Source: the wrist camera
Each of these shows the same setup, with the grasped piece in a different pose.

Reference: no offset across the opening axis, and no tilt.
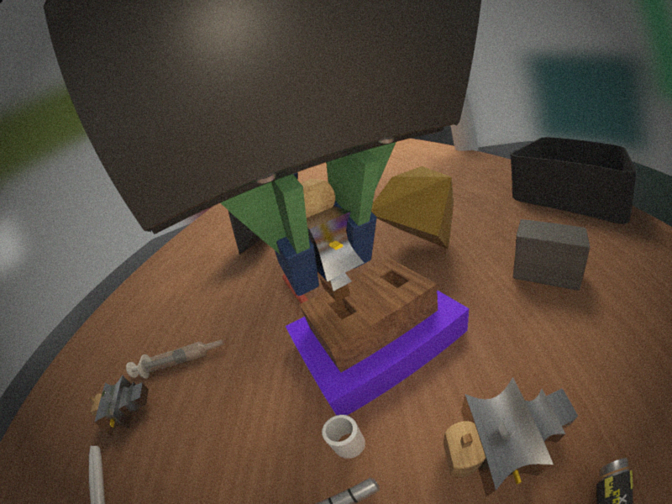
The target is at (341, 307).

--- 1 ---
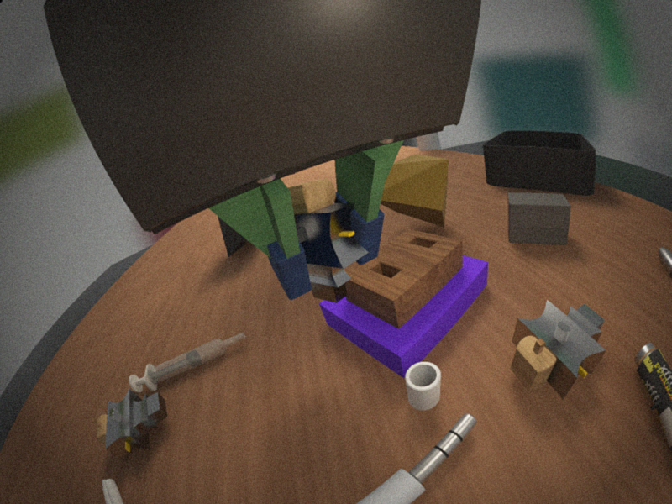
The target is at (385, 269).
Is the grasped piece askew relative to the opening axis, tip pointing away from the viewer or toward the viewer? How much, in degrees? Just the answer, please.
Toward, 8°
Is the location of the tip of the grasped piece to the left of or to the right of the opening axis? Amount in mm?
Left, 27 mm
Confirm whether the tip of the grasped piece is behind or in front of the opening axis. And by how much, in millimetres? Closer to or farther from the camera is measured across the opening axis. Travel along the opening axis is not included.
In front, 14 mm
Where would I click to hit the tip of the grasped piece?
(330, 296)
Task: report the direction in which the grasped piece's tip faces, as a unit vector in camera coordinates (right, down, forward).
[0.20, 0.93, 0.32]

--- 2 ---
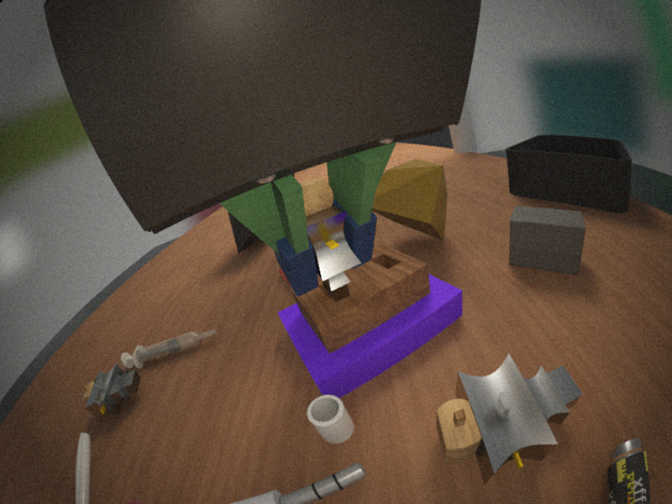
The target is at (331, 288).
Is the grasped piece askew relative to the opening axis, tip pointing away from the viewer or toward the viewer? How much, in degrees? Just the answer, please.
0°
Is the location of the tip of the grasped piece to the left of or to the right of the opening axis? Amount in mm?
Right, 2 mm
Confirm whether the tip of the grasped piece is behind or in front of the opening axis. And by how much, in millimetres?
In front, 5 mm
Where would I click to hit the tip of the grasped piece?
(337, 292)
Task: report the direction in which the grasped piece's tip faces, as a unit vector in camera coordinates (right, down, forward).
[0.27, 0.87, 0.42]

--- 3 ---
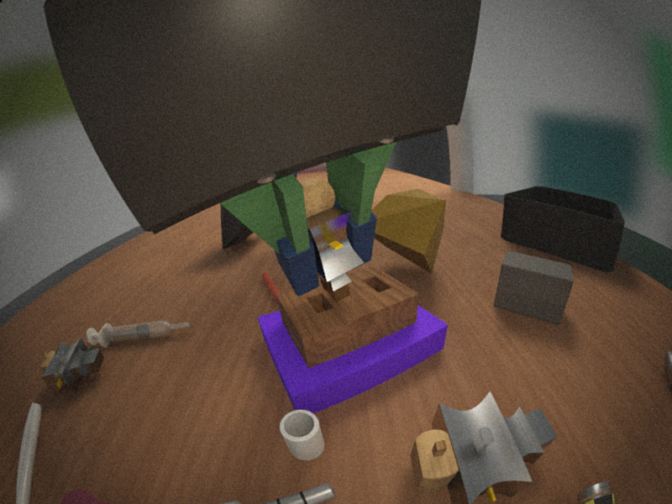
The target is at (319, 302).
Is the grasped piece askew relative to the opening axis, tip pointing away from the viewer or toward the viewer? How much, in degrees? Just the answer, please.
Away, 5°
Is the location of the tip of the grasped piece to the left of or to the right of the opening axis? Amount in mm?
Right, 8 mm
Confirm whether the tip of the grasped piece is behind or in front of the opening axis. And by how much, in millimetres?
Behind, 1 mm
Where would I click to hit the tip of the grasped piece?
(336, 291)
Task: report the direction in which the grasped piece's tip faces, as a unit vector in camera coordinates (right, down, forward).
[0.26, 0.86, 0.44]

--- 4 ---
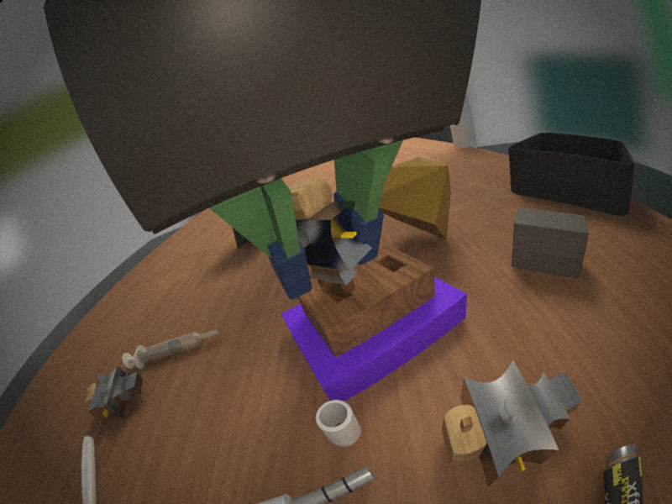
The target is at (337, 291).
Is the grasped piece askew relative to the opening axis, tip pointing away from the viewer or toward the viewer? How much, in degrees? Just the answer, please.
0°
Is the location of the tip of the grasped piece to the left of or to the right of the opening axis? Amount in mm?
Right, 1 mm
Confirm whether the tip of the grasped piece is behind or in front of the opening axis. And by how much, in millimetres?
In front, 3 mm
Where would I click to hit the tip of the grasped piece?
(339, 290)
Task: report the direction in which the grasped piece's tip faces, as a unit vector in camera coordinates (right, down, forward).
[0.32, 0.84, 0.45]

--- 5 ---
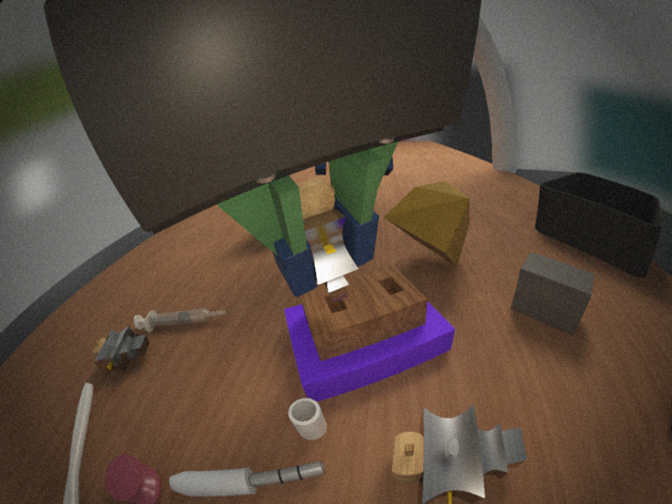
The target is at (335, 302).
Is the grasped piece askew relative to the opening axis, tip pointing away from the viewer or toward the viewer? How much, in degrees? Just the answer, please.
0°
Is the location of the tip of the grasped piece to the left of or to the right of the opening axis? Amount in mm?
Right, 2 mm
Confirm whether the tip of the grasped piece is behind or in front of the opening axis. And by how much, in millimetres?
In front, 9 mm
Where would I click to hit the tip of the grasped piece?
(336, 291)
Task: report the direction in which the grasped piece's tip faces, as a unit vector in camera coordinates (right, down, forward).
[0.24, 0.86, 0.46]

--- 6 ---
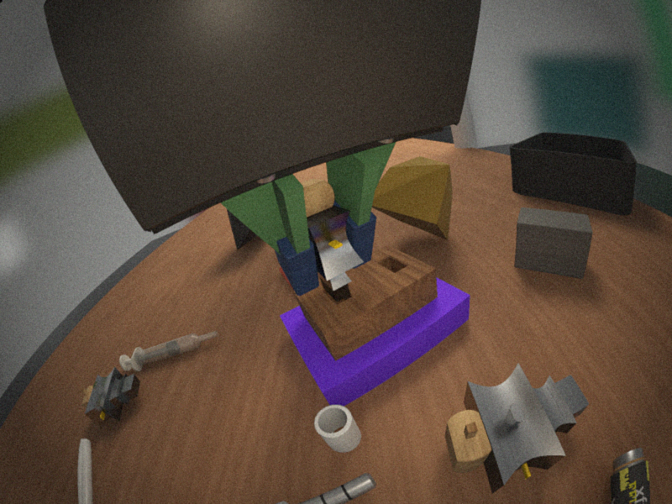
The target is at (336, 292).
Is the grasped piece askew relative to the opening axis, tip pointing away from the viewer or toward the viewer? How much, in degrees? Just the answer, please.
0°
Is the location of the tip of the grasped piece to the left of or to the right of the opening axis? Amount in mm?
0 mm
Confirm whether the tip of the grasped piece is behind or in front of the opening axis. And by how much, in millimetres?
0 mm
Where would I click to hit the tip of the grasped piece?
(336, 292)
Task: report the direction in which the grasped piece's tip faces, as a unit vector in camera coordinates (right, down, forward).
[0.26, 0.86, 0.43]

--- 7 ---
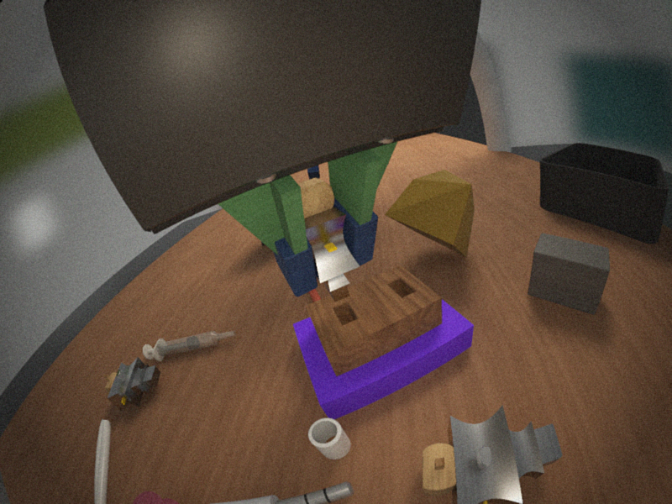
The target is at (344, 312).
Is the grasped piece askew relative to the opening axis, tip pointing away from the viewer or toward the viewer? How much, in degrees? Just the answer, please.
0°
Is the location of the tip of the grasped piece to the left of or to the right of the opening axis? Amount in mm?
0 mm
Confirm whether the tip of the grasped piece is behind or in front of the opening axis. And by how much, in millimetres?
0 mm
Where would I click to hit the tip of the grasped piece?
(337, 291)
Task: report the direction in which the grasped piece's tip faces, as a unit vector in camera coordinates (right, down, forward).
[0.26, 0.86, 0.44]
